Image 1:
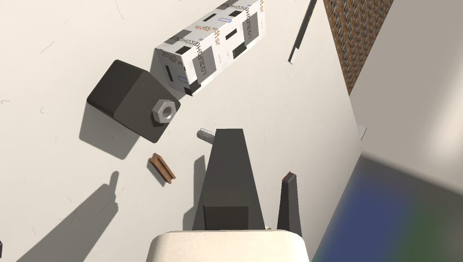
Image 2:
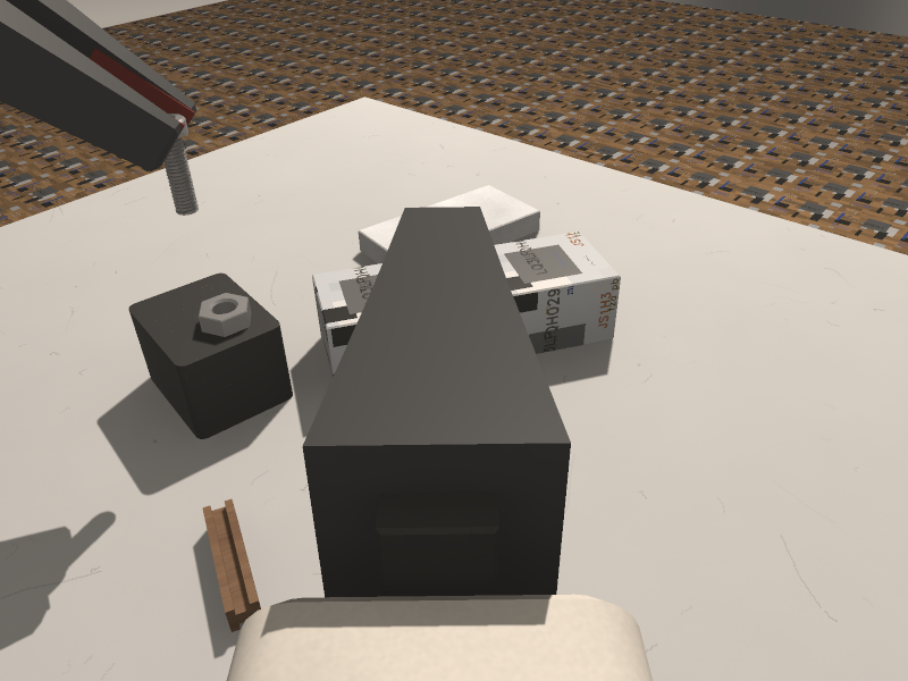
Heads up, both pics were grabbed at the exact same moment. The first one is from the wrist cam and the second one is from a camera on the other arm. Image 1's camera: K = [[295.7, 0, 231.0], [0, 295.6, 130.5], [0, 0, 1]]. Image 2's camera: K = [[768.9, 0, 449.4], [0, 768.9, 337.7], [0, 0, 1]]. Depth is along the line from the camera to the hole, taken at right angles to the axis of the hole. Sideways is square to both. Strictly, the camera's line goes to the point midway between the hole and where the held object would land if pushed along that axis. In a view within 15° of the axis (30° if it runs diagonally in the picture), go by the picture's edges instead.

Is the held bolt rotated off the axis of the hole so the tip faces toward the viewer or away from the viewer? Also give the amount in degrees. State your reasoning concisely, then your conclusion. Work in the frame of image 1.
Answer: If it were straight, the held bolt would be seen about 54° from end-on
It's seen about 53° from end-on
Its rear end leans 54 - 53 = 1° toward the viewer, so its tip points away from the viewer
Answer: 1° away
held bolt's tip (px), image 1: (200, 132)
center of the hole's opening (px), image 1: (167, 112)
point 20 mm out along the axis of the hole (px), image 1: (185, 121)
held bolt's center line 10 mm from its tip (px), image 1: (210, 137)
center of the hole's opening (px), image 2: (223, 306)
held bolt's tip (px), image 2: (187, 211)
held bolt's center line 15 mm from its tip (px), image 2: (177, 170)
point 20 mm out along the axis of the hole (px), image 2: (212, 260)
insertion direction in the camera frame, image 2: [0.03, 0.81, 0.58]
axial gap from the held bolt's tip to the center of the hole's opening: 40.3 mm
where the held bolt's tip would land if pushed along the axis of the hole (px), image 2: (211, 306)
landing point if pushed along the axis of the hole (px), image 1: (163, 115)
